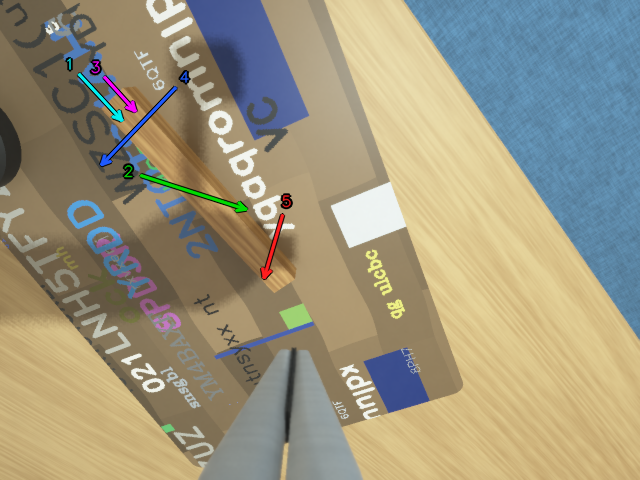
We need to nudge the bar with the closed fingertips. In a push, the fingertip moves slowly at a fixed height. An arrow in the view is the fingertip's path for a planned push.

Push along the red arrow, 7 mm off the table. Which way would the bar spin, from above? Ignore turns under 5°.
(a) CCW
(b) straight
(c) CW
c
